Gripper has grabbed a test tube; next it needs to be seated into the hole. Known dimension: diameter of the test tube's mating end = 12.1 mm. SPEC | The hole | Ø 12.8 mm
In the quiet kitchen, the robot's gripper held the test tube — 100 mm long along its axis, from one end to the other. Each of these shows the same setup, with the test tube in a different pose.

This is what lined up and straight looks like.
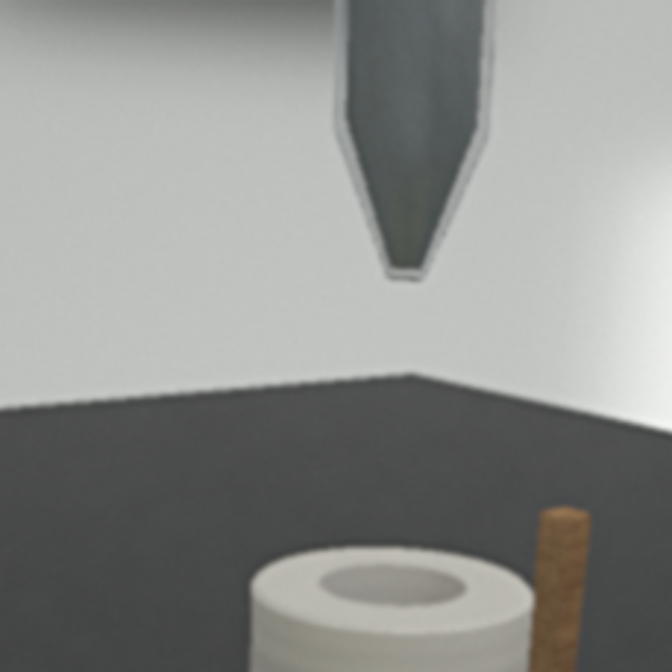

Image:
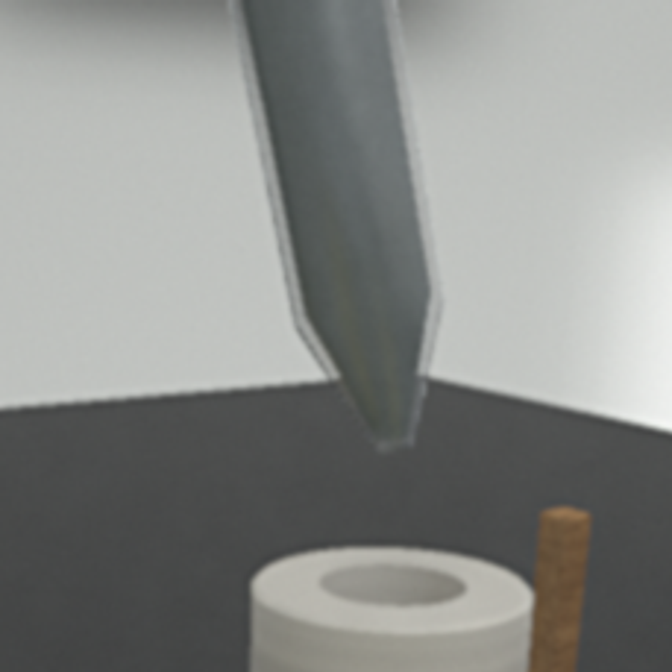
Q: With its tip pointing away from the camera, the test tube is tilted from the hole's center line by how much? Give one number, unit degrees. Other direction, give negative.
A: 1
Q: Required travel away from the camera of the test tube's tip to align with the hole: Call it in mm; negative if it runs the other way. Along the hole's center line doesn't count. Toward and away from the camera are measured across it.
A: 1.7
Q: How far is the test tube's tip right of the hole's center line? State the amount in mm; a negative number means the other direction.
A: -0.4
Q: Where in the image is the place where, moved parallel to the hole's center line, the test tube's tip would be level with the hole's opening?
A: [388, 590]
